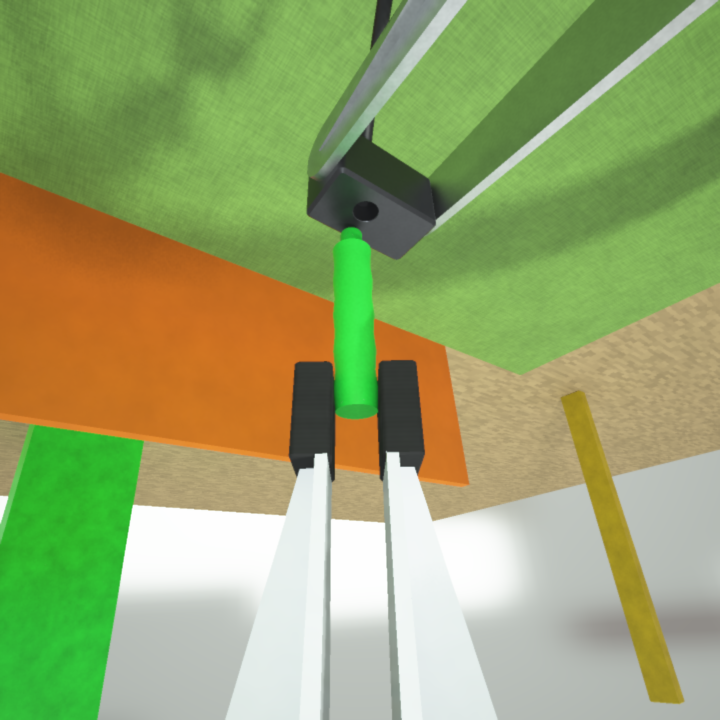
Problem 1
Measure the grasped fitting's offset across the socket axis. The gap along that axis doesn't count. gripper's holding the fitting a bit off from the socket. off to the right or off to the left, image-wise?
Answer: to the left
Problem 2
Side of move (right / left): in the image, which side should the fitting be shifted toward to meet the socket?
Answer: Right
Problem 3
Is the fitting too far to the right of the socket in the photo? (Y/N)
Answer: N
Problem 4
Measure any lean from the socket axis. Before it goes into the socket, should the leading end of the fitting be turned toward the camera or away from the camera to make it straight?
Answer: away
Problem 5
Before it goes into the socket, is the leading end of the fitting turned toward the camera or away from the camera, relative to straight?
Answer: toward
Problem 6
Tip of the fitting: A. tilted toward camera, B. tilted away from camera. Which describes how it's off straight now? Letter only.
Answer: A
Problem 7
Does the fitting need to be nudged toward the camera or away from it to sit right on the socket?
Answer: Toward it
